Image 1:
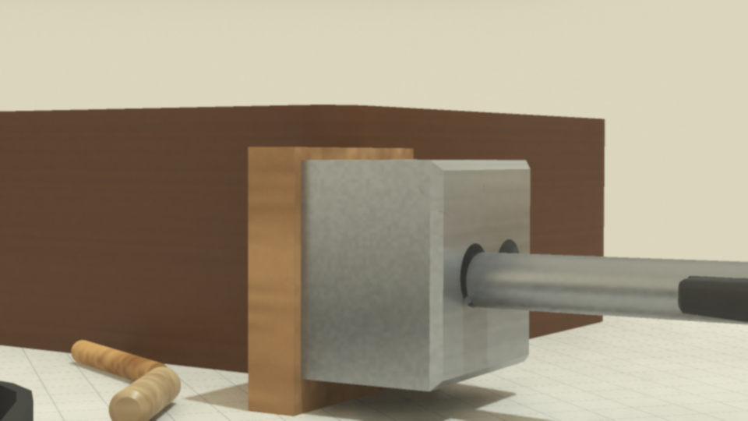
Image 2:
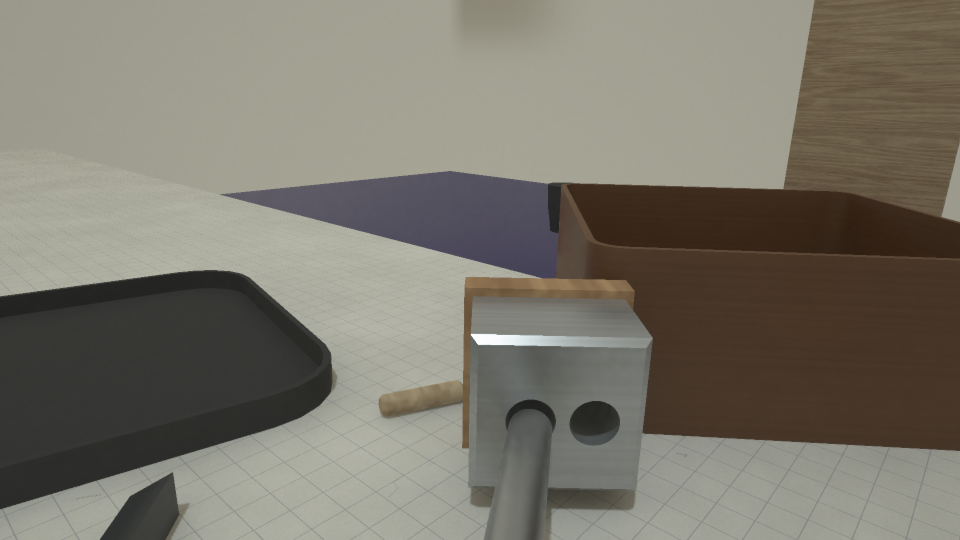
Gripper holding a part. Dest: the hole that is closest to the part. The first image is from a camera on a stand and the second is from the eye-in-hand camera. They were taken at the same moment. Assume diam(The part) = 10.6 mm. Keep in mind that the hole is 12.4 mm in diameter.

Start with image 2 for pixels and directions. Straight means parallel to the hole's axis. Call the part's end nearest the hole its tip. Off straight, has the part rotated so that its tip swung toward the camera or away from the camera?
Away from the camera
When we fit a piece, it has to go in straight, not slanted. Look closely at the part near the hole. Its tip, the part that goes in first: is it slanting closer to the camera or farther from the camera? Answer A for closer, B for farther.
B
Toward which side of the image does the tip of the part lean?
Right
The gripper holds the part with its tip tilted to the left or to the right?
The tip is tilted to the right.
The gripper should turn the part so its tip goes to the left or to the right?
So the tip goes to the left.
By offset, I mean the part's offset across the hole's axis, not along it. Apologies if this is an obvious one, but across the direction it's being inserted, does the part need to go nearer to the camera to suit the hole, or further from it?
nearer
